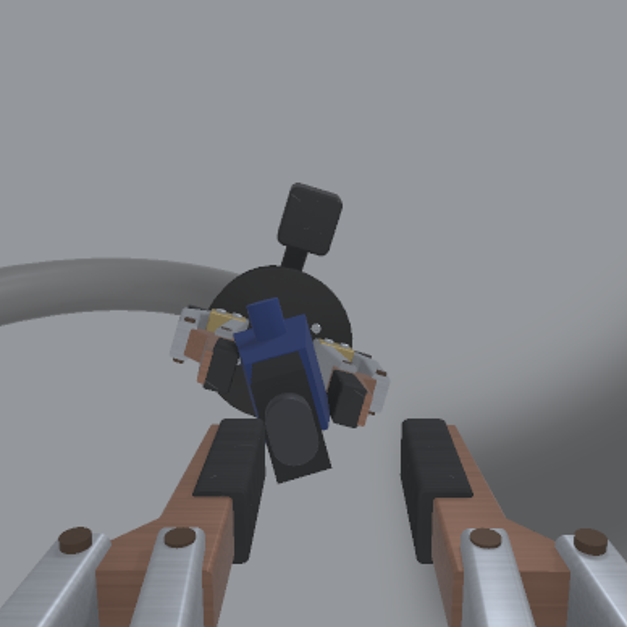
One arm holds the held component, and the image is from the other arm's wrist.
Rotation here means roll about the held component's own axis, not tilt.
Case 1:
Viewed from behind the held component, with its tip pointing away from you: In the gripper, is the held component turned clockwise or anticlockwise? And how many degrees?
Clockwise, 31 degrees
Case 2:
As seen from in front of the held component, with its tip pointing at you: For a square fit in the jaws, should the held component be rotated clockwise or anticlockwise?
Clockwise
